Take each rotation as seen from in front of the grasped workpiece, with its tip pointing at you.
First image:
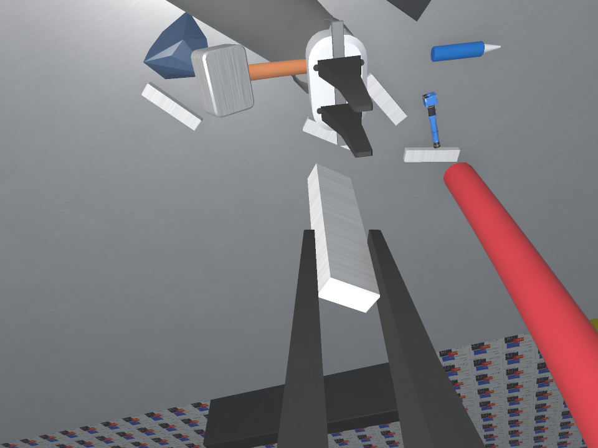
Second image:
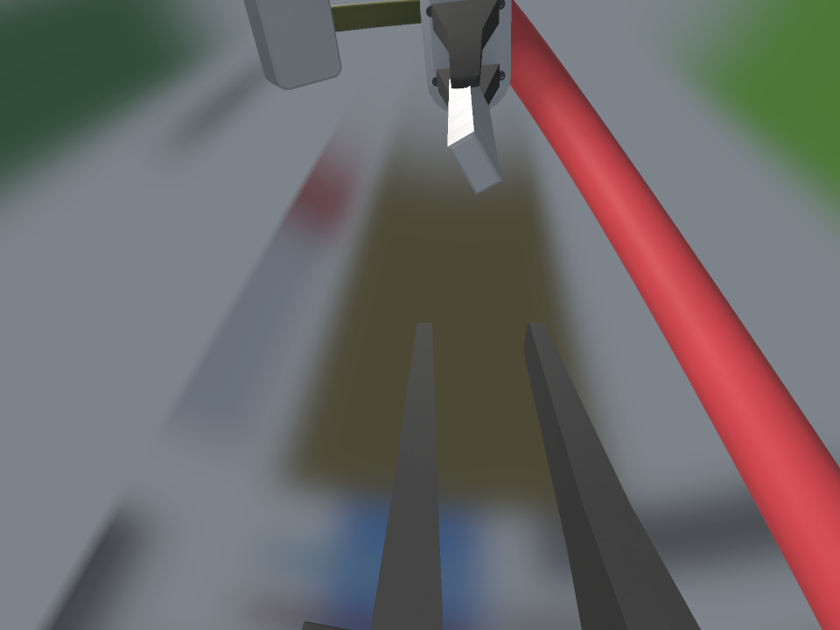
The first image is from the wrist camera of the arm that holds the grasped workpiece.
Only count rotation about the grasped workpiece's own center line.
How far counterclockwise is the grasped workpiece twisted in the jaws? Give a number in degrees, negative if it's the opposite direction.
26
